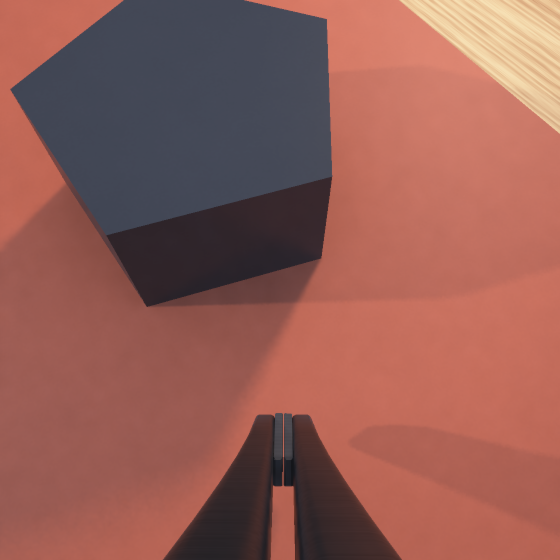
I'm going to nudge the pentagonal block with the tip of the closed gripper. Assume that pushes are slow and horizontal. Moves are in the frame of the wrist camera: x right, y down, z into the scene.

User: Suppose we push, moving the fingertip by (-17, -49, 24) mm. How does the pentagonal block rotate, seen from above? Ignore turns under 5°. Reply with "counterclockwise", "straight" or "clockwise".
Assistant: straight
